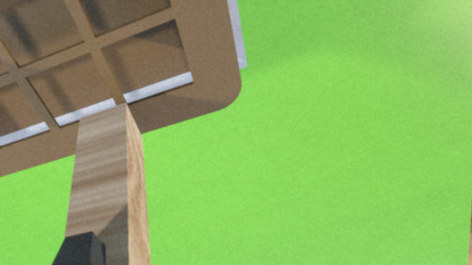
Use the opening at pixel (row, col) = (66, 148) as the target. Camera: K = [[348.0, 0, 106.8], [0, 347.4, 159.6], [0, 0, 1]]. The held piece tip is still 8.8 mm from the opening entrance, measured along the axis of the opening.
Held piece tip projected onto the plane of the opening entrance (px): (112, 113)
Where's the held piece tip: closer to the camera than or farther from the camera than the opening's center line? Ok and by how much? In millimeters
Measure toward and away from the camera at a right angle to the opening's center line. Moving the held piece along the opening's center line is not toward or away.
Farther, 18 mm
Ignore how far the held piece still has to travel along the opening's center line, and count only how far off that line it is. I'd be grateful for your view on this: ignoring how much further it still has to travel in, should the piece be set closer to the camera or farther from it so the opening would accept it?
closer
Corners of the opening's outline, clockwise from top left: (100, 48), (175, 18), (194, 83), (127, 106)
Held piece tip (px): (112, 128)
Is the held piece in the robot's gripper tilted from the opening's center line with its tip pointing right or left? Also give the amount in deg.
Right, 1°
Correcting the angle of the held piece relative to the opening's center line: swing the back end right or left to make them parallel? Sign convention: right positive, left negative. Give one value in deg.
1
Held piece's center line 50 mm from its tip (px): (108, 253)
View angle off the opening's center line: 30°
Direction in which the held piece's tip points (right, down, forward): [0.03, -0.71, 0.71]
